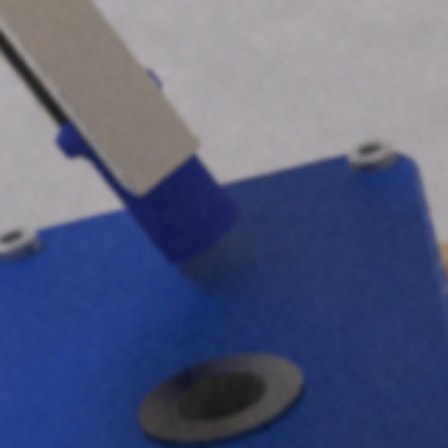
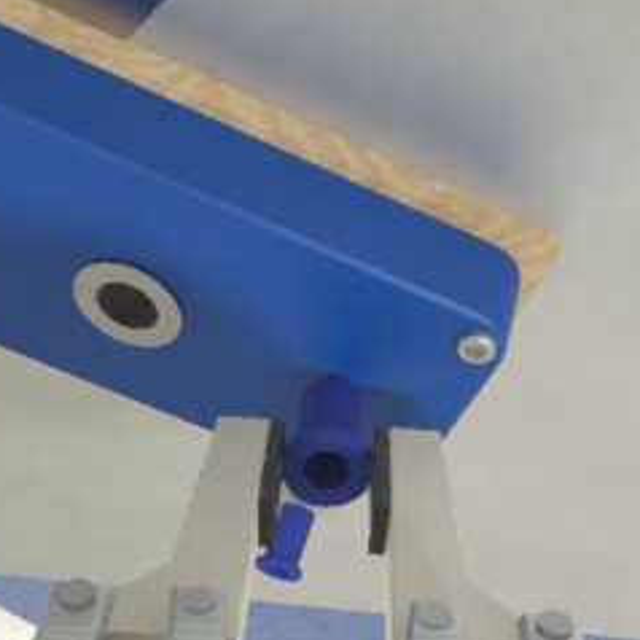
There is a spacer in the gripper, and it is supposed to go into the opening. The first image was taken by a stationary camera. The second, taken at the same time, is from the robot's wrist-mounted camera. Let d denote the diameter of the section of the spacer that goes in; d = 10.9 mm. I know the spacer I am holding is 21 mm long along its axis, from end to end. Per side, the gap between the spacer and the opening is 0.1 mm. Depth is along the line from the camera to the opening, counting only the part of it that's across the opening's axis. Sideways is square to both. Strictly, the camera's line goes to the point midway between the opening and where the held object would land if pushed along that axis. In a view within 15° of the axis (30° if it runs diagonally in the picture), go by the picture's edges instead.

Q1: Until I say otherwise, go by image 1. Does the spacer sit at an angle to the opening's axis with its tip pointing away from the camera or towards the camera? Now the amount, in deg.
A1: towards, 7 degrees
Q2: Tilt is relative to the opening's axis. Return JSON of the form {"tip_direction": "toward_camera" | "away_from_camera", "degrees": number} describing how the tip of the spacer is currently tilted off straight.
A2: {"tip_direction": "toward_camera", "degrees": 7}
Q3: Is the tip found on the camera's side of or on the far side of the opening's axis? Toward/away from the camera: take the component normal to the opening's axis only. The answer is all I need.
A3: far side
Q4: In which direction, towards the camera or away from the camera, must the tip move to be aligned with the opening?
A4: towards
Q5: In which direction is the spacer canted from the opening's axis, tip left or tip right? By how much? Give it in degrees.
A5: right, 21 degrees
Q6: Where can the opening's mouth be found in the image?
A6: (220, 396)
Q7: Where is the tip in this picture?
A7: (203, 236)
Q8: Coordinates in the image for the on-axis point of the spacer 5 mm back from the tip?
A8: (179, 205)
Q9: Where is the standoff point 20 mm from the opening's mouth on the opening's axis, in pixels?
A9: (176, 245)
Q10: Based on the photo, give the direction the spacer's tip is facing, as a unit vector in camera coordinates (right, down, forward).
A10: [0.55, 0.74, 0.38]
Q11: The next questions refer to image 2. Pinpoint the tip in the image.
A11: (331, 404)
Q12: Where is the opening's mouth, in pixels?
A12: (127, 306)
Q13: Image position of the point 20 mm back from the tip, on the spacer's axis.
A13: (326, 469)
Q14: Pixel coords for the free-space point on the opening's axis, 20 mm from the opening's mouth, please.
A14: (82, 392)
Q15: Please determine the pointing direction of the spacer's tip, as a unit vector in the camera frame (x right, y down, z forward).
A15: [0.02, -0.59, 0.81]
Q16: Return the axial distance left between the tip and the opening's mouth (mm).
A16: 2.2 mm
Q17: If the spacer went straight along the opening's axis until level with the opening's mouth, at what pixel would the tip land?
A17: (334, 394)
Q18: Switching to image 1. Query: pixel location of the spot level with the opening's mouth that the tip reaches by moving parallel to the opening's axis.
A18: (208, 251)
